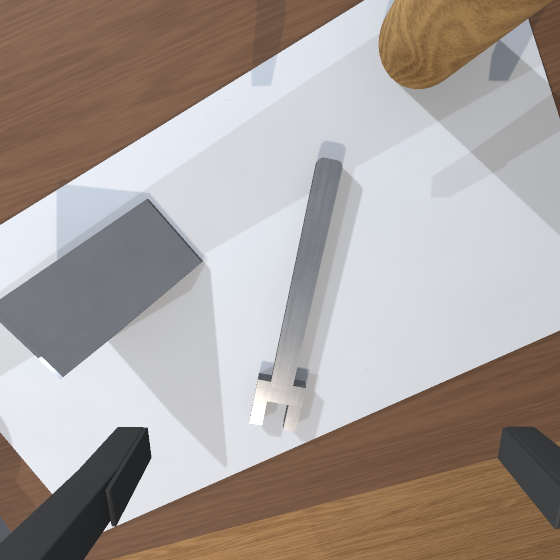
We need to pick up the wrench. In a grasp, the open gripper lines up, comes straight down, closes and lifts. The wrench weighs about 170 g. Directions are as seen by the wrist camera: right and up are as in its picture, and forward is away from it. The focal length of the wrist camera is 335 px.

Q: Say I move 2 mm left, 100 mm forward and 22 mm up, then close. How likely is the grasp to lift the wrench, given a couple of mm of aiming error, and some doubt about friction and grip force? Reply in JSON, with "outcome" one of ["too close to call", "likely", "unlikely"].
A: {"outcome": "too close to call"}
